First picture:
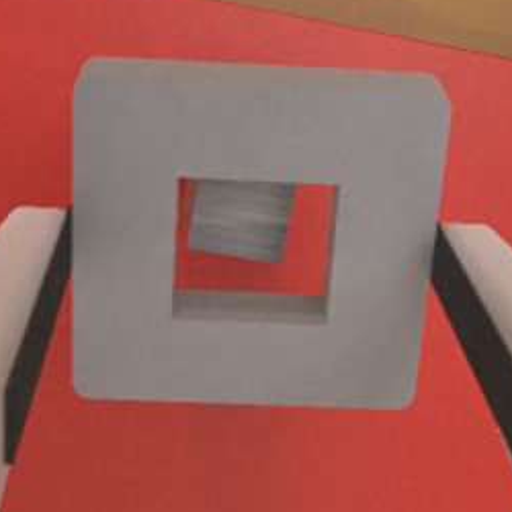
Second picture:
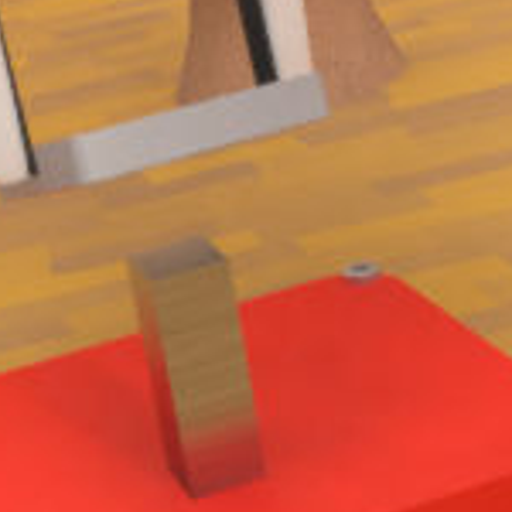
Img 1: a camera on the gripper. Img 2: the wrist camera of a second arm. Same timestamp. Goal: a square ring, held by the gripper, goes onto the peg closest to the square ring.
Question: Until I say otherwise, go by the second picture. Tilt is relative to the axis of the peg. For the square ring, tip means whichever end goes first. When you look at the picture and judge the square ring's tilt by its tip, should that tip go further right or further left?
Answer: The tip should go further left.
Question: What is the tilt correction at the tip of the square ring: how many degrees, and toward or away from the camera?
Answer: 17° away from the camera
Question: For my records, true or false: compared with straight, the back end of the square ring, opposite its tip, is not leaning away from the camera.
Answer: False
